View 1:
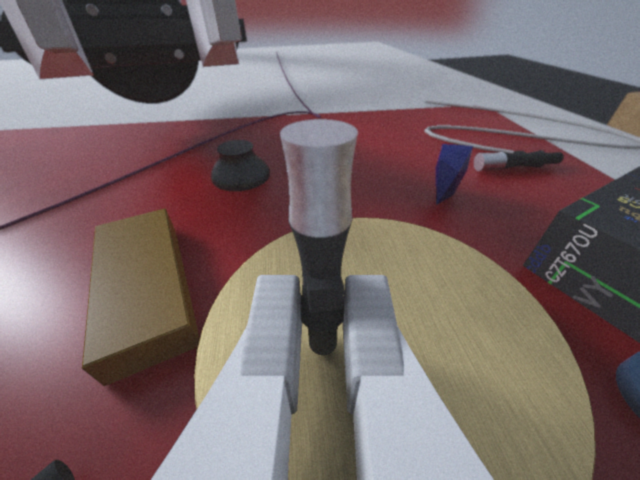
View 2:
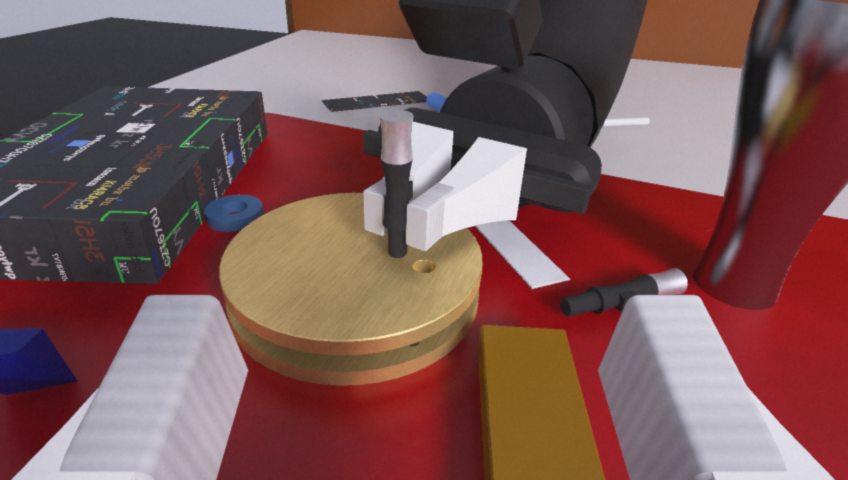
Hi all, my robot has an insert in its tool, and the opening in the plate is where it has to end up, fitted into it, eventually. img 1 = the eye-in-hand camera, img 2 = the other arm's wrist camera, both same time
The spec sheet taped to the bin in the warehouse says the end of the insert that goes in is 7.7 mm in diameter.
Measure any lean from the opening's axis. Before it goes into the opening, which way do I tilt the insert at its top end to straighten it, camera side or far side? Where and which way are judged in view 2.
Far side

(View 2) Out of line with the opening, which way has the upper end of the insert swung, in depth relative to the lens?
Toward the lens

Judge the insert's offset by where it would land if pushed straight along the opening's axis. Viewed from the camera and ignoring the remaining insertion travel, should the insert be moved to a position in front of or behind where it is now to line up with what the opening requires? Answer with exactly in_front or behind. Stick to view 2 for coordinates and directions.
in_front

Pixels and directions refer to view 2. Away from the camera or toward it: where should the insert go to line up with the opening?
Toward it

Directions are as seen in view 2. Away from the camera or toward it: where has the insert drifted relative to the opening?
Away from it

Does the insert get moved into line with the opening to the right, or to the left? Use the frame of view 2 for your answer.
right

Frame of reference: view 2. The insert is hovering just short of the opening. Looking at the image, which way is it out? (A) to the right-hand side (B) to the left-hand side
B
